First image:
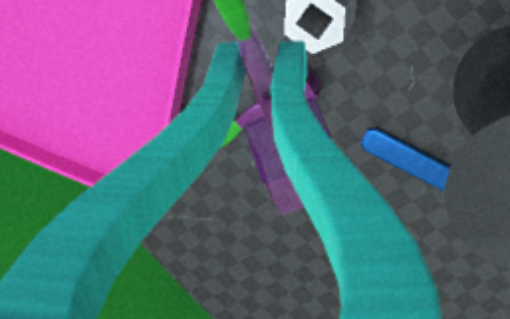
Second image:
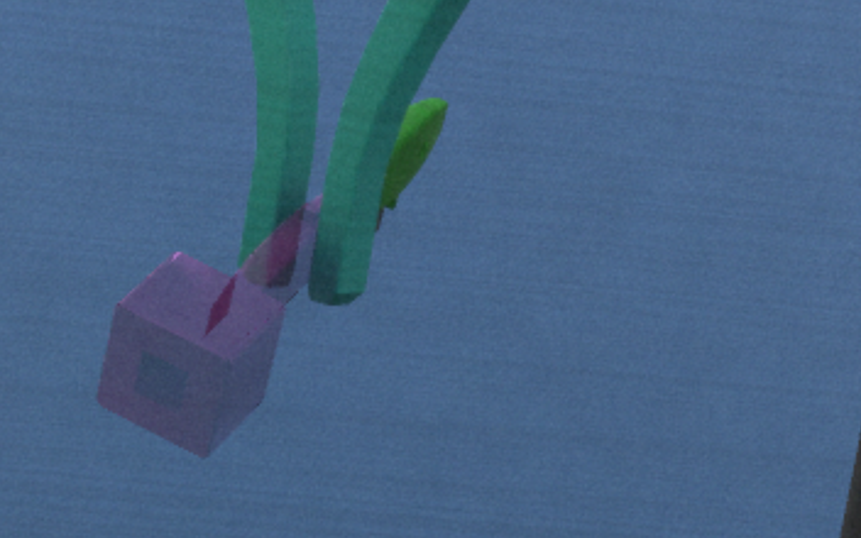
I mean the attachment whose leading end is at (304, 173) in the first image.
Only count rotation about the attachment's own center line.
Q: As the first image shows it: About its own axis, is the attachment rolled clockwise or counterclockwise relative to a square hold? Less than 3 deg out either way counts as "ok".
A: Counterclockwise

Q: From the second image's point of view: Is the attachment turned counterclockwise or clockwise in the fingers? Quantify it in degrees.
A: 19 deg clockwise
